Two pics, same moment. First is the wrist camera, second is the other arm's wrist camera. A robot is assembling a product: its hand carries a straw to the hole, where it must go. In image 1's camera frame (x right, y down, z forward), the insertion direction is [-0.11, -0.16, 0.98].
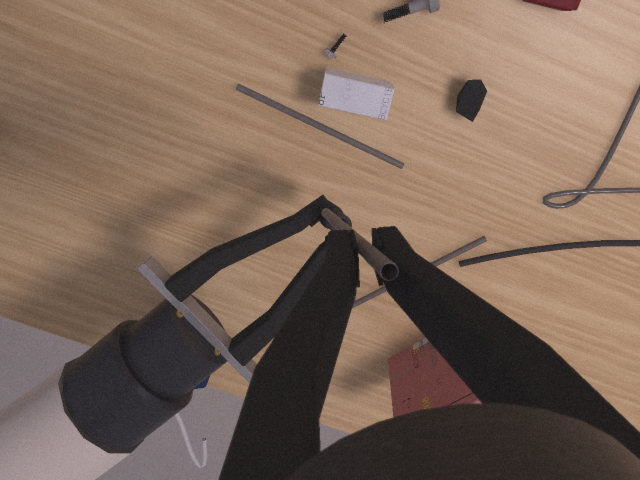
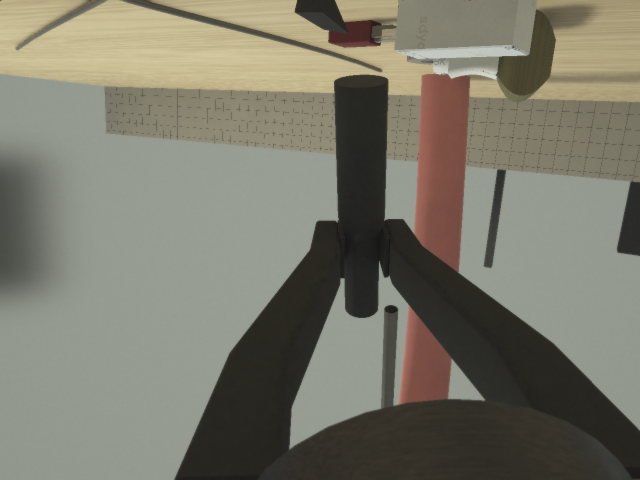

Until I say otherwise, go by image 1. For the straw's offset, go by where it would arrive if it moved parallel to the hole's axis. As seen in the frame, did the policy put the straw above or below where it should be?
Above

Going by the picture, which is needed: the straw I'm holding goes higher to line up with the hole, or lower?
lower
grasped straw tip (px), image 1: [326, 212]
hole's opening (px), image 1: [340, 225]
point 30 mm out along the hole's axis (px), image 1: [349, 233]
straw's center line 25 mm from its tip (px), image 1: [332, 218]
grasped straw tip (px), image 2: [391, 309]
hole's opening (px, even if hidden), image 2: [361, 307]
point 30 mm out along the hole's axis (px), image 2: [361, 365]
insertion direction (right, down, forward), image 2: [-0.04, -0.86, -0.51]
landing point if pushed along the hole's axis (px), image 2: [391, 309]
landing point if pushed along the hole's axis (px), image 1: [326, 212]

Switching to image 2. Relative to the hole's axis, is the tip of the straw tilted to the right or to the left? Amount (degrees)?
0 degrees
